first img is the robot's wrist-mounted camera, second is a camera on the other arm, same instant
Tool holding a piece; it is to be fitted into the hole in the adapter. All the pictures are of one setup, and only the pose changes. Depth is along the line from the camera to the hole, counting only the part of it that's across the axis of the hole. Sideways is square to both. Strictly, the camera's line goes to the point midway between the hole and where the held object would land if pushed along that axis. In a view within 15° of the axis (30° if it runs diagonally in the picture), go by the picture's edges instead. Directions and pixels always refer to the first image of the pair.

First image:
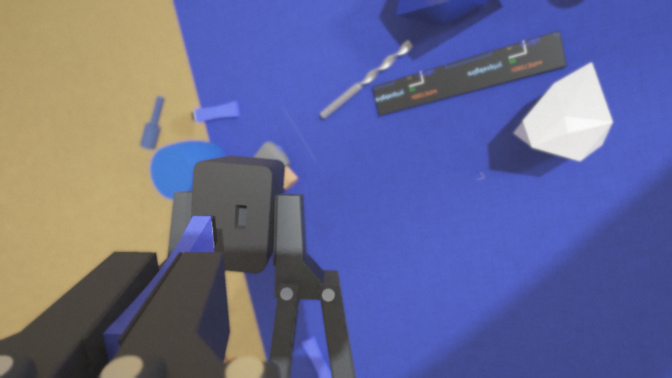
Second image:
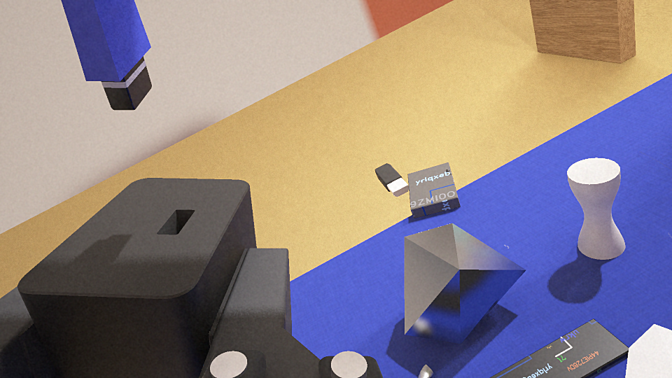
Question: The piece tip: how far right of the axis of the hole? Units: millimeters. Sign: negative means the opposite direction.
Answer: -3.3

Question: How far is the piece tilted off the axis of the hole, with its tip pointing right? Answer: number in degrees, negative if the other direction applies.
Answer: -1

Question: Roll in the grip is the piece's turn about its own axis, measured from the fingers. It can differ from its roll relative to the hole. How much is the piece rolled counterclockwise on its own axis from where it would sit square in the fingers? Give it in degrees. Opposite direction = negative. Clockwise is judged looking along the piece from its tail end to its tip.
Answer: 0

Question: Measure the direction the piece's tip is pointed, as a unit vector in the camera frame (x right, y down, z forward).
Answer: [-0.02, -0.34, 0.94]

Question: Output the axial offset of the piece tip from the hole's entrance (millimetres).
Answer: 22.7 mm

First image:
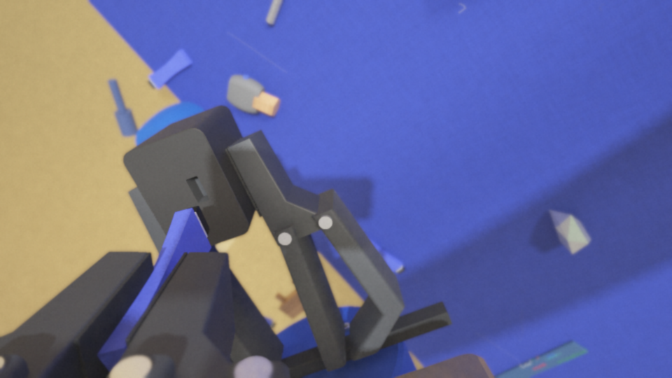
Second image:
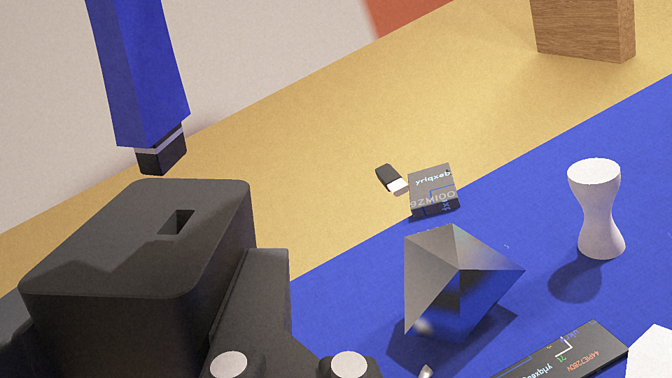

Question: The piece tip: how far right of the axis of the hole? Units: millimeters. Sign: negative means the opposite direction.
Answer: 3.8

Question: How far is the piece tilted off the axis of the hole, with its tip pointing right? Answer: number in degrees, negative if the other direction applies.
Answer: -3

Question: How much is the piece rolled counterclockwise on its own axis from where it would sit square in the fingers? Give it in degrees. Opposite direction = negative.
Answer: 15

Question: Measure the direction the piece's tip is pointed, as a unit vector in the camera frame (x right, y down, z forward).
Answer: [-0.08, -0.44, 0.89]

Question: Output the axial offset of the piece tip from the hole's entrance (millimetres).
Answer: 13.7 mm

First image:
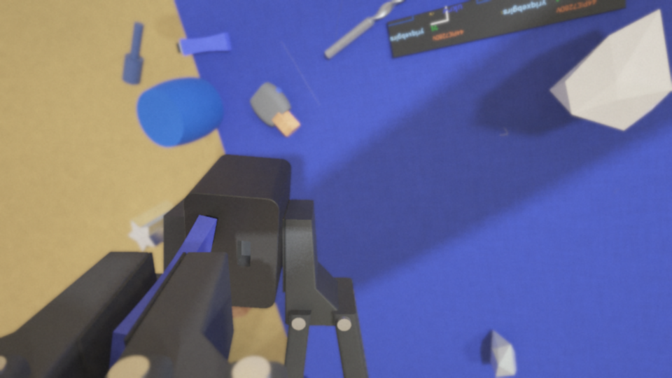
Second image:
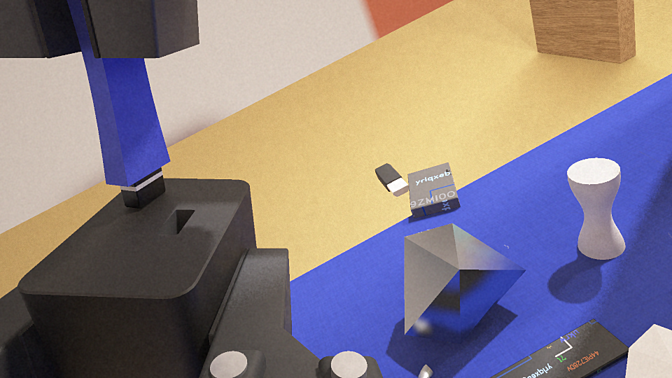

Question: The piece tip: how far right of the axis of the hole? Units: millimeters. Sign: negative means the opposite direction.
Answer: -11.8

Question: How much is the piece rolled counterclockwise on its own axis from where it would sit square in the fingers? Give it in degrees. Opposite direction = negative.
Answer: -14

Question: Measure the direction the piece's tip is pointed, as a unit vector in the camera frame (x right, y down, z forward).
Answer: [-0.02, -0.34, 0.94]

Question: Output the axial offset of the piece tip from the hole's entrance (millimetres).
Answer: 0.3 mm

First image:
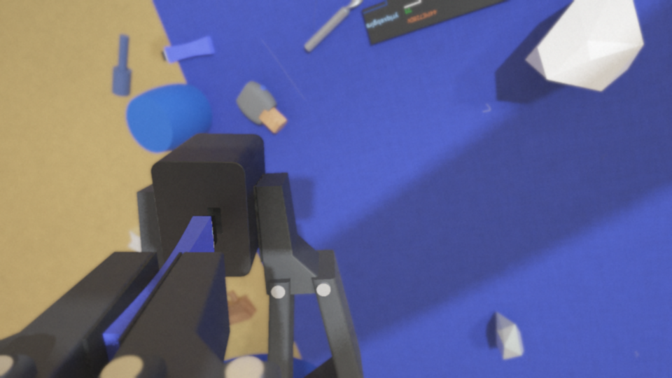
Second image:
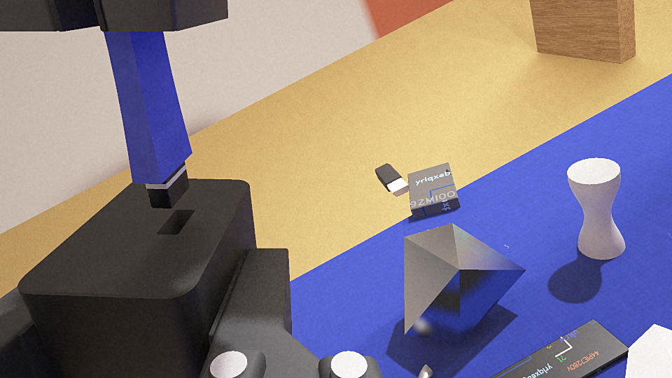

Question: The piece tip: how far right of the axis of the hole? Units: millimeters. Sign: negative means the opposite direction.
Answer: 0.0

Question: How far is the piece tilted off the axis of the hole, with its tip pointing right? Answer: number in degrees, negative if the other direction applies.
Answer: 0

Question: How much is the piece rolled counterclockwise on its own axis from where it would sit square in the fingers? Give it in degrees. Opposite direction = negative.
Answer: 0

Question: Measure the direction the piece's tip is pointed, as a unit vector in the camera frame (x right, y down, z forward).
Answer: [-0.02, -0.34, 0.94]

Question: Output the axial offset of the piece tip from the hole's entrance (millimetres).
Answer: 5.1 mm

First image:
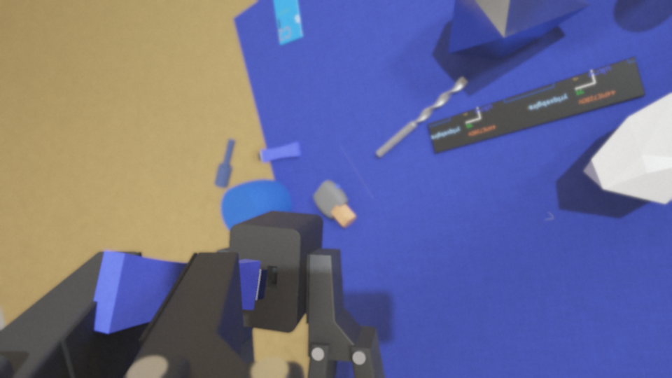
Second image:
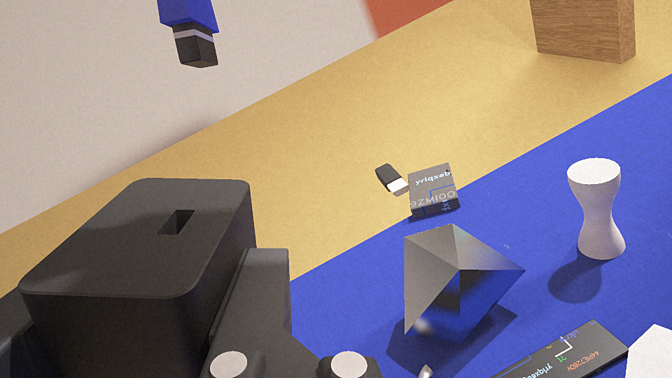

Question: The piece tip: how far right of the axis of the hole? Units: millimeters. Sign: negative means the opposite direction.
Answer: 6.5

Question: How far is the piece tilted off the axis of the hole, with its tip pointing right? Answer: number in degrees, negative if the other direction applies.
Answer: 9

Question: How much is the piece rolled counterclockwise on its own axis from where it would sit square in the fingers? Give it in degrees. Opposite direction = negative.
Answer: -7

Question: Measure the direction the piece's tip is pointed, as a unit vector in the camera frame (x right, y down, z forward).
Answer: [0.34, 0.20, 0.92]

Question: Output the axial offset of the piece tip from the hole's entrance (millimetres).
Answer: 26.9 mm
